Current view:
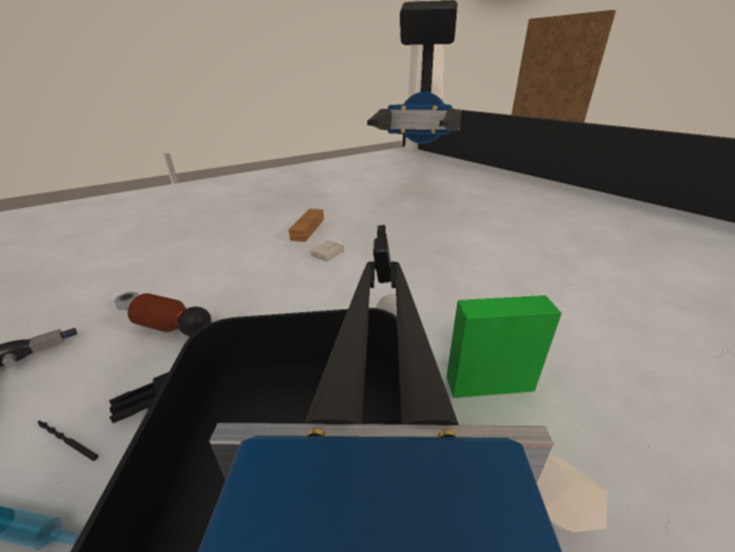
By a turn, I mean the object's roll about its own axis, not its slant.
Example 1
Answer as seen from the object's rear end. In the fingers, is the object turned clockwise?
no
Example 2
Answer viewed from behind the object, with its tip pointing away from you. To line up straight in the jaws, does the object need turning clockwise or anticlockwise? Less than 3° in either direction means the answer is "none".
clockwise
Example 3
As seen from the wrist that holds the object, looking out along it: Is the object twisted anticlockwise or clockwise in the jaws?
anticlockwise
